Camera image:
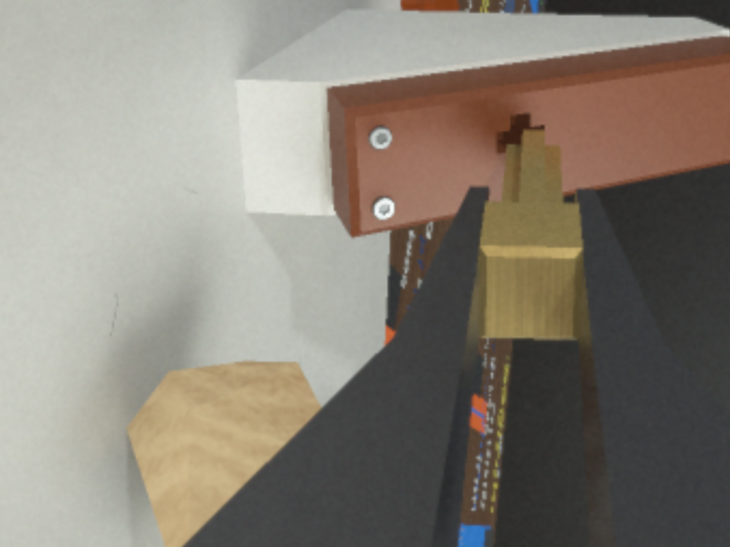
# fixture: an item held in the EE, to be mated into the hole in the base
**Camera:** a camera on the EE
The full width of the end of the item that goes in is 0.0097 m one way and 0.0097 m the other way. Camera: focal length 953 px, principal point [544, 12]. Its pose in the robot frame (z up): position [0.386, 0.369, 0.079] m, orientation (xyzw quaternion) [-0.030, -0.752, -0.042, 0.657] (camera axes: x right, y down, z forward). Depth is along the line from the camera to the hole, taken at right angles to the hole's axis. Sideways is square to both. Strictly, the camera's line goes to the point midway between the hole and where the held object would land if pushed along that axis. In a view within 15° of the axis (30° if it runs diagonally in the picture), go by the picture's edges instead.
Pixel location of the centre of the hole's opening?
[520, 139]
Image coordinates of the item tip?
[533, 154]
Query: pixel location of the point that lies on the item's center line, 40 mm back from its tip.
[530, 261]
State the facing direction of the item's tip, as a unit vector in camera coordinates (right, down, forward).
[0.00, -0.24, 0.97]
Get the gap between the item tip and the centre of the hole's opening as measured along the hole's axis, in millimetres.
4.0 mm
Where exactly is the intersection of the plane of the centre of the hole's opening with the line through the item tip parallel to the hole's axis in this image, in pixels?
[524, 147]
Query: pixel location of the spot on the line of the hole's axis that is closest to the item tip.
[529, 146]
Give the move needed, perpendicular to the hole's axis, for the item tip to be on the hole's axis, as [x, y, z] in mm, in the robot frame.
[0.6, -1.6, -0.6]
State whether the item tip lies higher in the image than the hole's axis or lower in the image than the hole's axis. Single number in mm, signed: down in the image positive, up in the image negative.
0.7
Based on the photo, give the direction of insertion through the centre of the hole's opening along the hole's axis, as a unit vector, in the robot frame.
[-0.83, -0.10, -0.55]
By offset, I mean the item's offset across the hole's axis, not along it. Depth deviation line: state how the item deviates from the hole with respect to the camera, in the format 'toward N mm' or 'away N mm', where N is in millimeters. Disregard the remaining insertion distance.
away 1.6 mm
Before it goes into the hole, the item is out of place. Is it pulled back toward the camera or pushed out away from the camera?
Pushed out
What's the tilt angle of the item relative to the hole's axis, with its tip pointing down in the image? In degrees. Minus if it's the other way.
-18
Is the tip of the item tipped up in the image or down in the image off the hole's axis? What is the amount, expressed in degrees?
Up, 18°
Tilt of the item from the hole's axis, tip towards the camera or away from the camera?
Away
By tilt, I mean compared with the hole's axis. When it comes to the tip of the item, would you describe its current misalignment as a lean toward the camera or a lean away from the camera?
Away
